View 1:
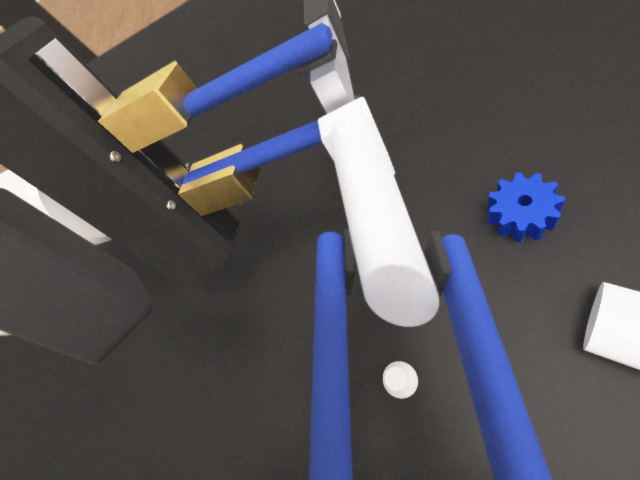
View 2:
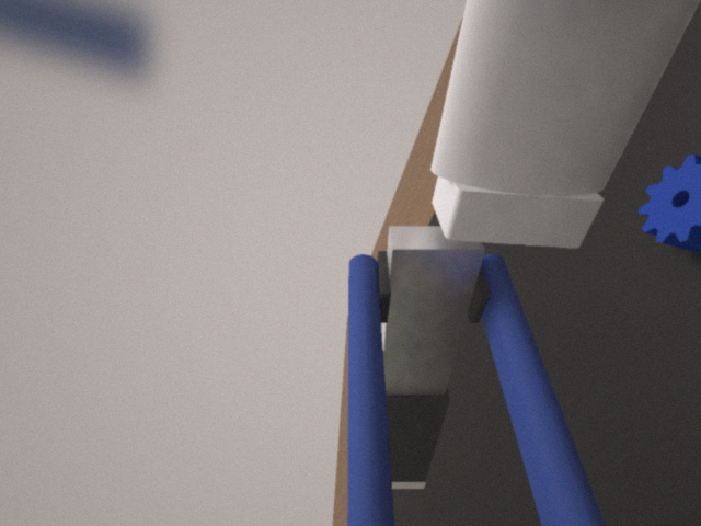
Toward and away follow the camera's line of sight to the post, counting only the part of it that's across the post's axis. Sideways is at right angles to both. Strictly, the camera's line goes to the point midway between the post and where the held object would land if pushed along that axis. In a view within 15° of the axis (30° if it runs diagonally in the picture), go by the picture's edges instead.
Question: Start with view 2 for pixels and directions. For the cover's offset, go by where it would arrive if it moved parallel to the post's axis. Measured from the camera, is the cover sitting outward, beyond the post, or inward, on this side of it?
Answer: Outward

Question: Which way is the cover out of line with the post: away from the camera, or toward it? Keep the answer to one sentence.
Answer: It is out of line away from the camera.

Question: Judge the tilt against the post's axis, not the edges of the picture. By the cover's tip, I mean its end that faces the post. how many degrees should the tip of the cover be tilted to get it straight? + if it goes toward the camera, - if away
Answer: -4°

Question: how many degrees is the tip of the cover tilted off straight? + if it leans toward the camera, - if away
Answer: +4°

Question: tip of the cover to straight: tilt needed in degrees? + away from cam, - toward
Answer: +4°

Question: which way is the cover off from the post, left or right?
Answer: right

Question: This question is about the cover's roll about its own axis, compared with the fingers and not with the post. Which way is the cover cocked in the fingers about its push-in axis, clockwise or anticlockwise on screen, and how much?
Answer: anticlockwise, 27°

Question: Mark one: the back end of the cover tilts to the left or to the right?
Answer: right

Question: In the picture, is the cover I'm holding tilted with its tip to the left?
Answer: Yes
